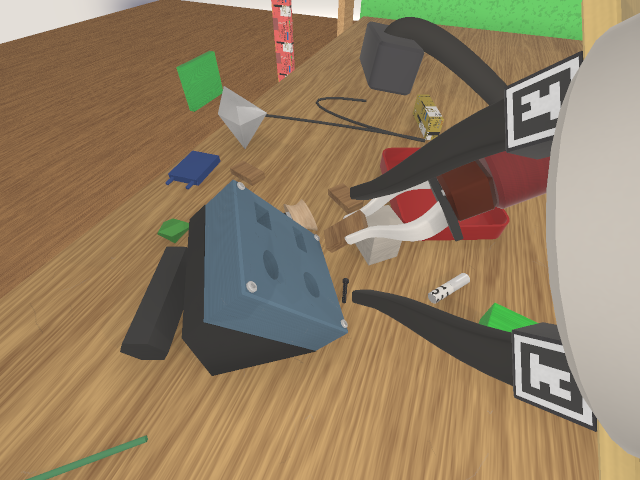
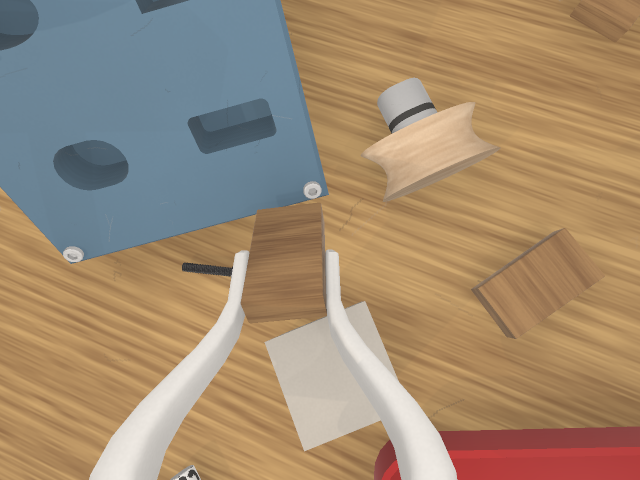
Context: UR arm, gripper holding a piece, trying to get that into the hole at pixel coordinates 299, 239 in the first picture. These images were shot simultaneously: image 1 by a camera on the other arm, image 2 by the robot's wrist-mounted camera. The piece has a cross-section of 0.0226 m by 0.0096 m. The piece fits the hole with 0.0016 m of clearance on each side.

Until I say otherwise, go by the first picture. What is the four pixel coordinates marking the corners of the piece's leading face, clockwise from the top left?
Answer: [323, 230], [329, 235], [332, 253], [325, 248]
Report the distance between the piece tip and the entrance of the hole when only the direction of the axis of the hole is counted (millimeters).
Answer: 8.9
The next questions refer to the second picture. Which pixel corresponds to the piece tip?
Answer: [291, 216]
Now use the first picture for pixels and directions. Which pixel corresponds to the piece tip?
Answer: [327, 241]
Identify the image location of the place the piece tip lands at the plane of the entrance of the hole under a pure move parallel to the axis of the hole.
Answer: [320, 246]
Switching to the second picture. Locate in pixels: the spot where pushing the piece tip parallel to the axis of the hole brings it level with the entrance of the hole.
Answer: [288, 202]
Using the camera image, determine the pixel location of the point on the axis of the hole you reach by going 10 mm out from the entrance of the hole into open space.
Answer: [232, 141]
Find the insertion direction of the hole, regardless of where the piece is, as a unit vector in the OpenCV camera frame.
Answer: [-0.14, -0.64, 0.75]
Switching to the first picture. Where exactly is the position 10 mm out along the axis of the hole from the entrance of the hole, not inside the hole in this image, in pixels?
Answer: [308, 232]
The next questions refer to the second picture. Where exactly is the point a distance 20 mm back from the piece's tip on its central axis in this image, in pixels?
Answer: [288, 256]
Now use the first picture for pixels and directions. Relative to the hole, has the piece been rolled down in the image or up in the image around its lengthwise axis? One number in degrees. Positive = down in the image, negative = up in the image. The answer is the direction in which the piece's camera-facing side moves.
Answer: -4
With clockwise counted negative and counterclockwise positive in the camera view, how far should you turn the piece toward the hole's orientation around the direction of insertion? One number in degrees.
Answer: +4°
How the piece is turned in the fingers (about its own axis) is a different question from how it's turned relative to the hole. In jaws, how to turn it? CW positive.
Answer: +8°
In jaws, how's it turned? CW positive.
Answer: -8°
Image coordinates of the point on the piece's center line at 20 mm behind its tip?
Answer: [345, 231]
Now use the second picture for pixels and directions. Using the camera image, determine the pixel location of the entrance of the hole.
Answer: [233, 127]
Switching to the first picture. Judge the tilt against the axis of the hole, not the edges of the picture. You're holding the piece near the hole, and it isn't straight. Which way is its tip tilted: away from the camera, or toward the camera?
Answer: away
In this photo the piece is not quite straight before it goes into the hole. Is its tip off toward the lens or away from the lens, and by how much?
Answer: Away from the lens, 6°
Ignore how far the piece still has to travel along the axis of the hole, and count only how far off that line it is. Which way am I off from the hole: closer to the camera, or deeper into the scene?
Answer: Deeper into the scene.
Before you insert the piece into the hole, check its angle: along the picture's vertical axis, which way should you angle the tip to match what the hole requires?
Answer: Down
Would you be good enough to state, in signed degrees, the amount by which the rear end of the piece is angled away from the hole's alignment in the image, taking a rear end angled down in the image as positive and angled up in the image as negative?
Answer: +6°
